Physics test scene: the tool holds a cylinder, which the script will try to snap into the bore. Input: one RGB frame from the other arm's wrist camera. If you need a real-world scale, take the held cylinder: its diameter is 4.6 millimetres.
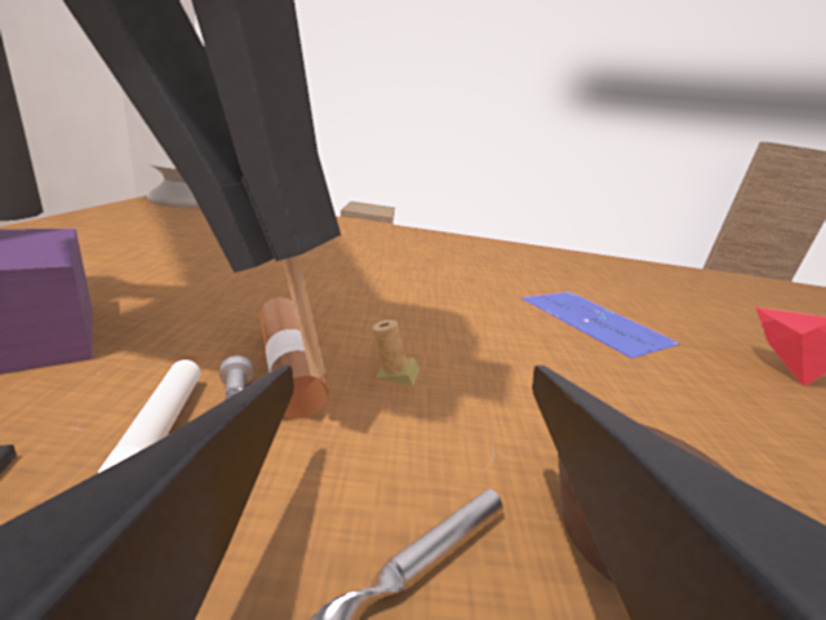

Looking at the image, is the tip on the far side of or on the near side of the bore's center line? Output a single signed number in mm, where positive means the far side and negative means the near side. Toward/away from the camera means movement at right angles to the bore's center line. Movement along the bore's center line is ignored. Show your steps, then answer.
Tip at (317, 373), bore at (384, 324)
Gap along the axis ≈ 2.9 mm
Pushed straight in, it lands at (320, 380)
Its miss has a component of 34.3 px to the near side
Scale that way ≈ 1.03 px/mm
Offset = 34.3 / 1.03 = 33.3 mm
Final answer: -33.3

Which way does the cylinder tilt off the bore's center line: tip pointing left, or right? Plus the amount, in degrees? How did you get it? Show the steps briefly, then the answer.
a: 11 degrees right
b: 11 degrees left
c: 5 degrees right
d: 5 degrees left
Tip at (317, 373)
30 mm back along its center line: (297, 287)
If it were straight, that would be at (289, 288)
The difference has a component of 8.3 px right
At about 3.39 px/mm, that's 8.3 / 3.39 = 2.4 mm
Its tail end leans asin(2.4 / 30) = 5° that way, so its tip points left
Final answer: d

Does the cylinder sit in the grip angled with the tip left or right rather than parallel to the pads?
Left

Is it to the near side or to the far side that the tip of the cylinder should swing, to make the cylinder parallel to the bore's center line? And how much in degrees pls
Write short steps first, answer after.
If it were straight, the cylinder would be seen about 66° from end-on
It's seen about 62° from end-on
Its tail end leans 66 - 62 = 4° to the near side, so its tip points to the far side
Final answer: 4 degrees to the near side
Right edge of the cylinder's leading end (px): (324, 371)
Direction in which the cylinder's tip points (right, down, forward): [0.12, 0.92, 0.37]
